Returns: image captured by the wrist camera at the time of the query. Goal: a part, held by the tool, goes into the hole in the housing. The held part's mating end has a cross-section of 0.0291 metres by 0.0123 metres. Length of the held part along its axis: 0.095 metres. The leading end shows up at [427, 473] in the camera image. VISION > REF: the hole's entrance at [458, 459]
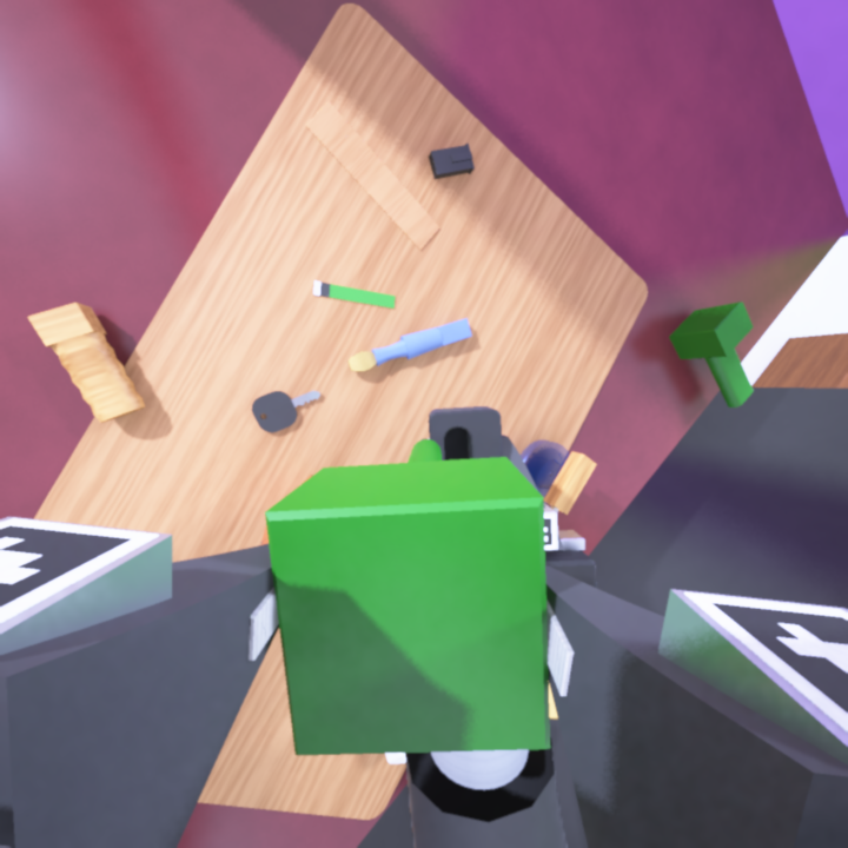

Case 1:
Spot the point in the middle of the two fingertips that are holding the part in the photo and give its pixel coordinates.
[417, 566]
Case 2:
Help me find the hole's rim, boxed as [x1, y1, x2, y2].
[444, 427, 473, 490]
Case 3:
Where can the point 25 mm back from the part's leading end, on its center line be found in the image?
[425, 492]
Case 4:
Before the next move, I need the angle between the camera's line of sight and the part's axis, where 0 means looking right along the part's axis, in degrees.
15
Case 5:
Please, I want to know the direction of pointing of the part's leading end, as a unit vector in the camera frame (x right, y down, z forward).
[0.03, -0.12, 0.99]
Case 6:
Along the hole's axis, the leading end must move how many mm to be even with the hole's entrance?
Hard to tell when looking along the axis: roughly 7 to 24 mm. A look from the side would settle it.
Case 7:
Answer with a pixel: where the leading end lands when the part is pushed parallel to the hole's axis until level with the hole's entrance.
[428, 465]
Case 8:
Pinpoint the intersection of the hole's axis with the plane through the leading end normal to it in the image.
[461, 466]
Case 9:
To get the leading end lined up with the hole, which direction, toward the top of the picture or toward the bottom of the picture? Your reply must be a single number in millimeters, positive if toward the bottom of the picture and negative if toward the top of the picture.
-2.9
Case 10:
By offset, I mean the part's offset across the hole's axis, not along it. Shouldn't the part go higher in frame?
Yes
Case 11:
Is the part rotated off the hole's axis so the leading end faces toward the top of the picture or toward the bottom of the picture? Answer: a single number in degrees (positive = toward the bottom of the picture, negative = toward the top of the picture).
-1
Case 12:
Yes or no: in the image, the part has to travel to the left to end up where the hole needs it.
No
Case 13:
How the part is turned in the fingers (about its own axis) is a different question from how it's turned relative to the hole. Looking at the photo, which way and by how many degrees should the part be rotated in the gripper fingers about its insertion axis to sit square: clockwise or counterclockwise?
clockwise, 9°
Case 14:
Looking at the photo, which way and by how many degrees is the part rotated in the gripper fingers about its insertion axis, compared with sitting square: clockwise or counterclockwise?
counterclockwise, 9°
